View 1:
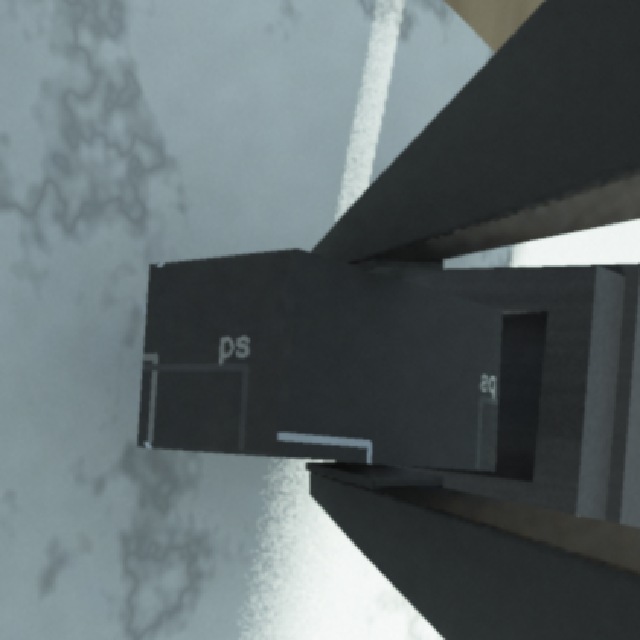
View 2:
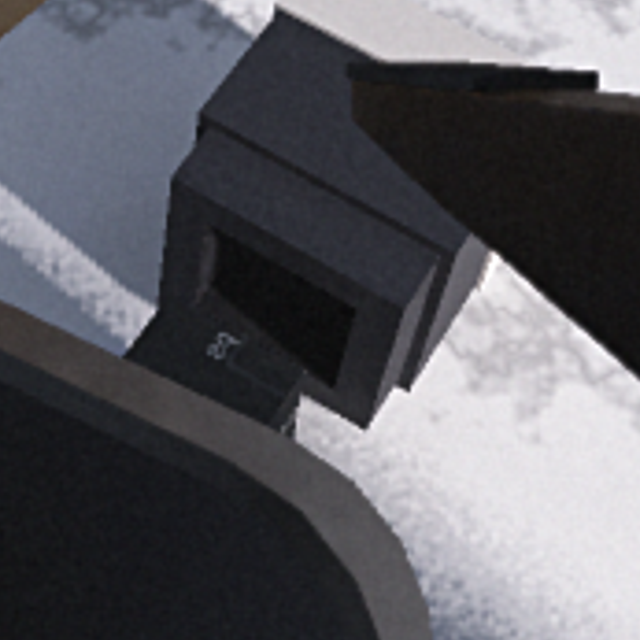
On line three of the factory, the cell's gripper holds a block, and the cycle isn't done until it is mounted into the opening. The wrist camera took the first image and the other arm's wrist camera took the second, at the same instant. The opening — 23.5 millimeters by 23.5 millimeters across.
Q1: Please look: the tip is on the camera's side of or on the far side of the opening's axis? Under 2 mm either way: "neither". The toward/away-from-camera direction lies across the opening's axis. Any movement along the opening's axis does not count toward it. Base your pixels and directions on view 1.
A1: neither
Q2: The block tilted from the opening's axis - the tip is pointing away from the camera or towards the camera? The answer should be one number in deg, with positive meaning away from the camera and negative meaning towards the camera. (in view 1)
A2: 0
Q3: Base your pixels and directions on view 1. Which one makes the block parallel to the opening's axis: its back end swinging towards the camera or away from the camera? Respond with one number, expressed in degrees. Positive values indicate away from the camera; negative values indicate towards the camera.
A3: 0
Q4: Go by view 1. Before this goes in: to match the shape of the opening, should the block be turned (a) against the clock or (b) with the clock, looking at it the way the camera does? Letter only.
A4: b
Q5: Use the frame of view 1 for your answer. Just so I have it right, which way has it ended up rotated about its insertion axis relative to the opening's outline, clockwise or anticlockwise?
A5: Anticlockwise
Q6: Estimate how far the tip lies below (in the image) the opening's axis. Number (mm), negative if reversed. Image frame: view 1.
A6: 0.6
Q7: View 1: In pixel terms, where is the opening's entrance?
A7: (461, 391)
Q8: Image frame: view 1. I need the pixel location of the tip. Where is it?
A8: (428, 390)
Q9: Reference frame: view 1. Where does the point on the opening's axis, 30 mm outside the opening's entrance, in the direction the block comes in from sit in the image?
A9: (342, 371)
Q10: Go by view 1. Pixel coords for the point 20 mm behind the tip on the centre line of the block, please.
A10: (344, 375)
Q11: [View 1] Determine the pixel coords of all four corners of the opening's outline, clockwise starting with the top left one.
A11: (397, 310), (547, 310), (533, 482), (383, 463)
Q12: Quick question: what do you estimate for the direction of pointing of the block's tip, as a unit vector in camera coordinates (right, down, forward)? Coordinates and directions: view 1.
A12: [0.70, 0.10, 0.70]
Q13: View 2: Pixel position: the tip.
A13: (234, 366)
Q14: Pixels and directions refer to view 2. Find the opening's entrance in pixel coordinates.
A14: (271, 307)
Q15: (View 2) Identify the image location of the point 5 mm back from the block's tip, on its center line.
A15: (214, 394)
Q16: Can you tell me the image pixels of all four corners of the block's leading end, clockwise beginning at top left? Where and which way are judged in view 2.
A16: (175, 294), (302, 367), (291, 436), (171, 366)
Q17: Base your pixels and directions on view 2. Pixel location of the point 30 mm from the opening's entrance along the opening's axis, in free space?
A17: (155, 473)
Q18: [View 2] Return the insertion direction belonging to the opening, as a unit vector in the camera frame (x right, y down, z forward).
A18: [0.57, -0.64, 0.52]
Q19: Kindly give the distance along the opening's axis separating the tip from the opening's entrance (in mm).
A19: 11.5
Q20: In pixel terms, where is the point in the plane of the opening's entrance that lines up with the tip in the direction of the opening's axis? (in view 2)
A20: (276, 305)
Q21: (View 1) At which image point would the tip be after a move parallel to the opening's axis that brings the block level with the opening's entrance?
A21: (469, 396)
